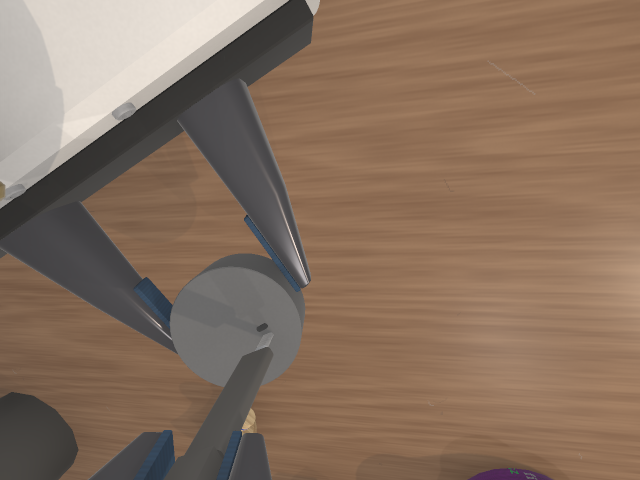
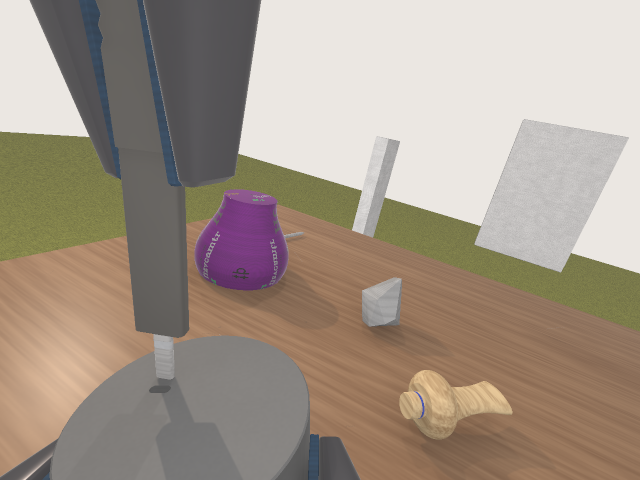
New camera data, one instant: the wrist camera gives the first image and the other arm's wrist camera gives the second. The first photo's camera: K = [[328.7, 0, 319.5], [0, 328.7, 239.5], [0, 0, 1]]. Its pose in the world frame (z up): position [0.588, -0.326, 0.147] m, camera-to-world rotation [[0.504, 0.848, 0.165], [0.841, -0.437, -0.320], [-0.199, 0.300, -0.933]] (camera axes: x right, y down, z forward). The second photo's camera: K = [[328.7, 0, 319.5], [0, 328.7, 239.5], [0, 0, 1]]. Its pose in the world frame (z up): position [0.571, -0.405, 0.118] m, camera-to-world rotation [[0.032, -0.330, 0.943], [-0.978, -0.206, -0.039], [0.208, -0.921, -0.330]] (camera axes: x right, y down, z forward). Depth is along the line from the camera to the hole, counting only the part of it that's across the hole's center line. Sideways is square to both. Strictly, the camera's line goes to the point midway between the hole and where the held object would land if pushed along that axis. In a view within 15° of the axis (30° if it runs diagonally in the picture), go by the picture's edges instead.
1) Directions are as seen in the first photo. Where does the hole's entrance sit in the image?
(262, 327)
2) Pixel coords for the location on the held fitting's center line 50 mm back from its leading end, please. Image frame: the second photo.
(148, 97)
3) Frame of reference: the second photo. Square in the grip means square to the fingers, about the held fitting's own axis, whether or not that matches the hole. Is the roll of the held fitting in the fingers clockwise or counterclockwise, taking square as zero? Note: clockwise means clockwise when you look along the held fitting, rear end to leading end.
Counterclockwise
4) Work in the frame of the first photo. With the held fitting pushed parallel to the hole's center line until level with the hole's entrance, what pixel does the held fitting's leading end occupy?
(268, 335)
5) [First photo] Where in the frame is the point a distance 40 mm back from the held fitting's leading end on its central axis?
(210, 449)
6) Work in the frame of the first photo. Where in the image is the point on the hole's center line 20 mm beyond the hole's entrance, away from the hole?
(245, 365)
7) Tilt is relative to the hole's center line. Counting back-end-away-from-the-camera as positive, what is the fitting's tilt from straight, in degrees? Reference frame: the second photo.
-4 degrees
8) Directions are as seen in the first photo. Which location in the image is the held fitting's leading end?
(268, 335)
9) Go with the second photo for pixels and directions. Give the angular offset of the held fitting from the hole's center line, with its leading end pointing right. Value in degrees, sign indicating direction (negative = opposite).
-5
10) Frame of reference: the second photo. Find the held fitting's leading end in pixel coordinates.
(165, 375)
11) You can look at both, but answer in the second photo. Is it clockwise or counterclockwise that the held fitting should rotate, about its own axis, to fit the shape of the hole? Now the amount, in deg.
Counterclockwise, 6 degrees
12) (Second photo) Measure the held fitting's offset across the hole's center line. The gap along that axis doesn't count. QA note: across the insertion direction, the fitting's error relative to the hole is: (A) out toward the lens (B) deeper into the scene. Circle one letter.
B
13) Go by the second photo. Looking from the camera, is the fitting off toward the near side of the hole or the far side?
Far side
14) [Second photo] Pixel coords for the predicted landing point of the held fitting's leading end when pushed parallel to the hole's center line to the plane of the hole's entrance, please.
(165, 377)
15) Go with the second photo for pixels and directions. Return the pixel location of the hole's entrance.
(160, 389)
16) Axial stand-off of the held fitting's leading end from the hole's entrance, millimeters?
0.3 mm
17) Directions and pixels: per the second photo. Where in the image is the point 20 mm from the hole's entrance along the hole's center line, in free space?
(141, 293)
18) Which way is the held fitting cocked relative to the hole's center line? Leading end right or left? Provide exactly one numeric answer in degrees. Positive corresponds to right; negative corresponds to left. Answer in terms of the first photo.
4
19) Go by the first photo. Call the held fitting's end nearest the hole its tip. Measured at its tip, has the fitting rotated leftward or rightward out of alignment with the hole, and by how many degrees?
Rightward, 4°
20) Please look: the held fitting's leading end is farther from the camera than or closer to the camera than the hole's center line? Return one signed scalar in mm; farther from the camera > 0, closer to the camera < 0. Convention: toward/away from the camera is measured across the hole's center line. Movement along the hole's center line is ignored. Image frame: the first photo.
1.6
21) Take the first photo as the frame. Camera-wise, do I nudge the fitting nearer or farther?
nearer
